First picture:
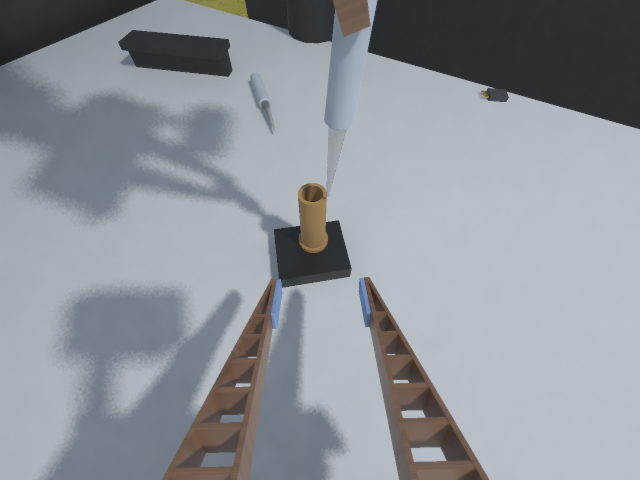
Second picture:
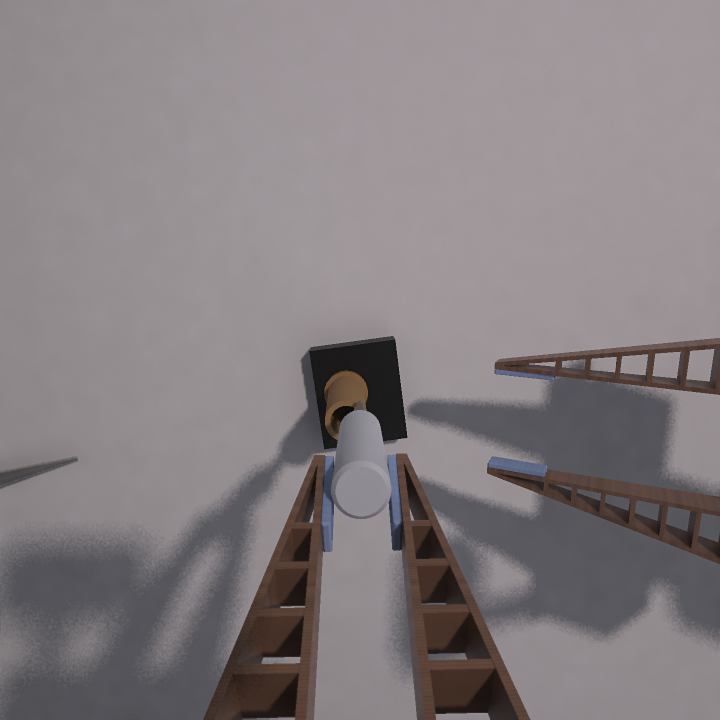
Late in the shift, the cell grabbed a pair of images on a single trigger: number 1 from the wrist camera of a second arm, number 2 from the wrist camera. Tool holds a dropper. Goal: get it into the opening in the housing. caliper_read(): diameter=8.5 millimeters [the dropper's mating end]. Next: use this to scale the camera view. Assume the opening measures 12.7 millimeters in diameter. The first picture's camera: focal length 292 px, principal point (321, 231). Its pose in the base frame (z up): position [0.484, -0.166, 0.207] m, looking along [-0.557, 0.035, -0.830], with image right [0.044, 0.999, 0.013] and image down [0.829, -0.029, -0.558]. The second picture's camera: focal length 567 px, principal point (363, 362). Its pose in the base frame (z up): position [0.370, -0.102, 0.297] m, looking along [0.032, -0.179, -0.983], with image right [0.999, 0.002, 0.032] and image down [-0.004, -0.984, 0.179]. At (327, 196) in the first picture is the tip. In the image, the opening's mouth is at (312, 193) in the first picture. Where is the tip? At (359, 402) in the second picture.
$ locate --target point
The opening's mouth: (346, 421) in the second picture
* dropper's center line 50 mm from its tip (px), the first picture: (339, 116)
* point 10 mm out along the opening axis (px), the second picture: (346, 428)
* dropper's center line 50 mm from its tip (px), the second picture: (360, 431)
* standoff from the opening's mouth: 3.6 mm
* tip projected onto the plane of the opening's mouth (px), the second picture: (359, 400)
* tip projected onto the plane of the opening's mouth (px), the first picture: (327, 200)

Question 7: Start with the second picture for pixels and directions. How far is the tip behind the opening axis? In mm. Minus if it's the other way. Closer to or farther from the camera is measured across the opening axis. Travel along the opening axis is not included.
-8.3

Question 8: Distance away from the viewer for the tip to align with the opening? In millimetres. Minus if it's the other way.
8.3

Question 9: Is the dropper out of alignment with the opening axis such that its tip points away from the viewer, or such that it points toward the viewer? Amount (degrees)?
away, 4 degrees

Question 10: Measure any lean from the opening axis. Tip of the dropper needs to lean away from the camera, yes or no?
No

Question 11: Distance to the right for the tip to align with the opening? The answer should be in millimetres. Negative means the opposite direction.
-5.6

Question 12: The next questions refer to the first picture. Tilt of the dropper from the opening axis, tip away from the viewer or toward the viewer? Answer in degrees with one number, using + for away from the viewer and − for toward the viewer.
-1
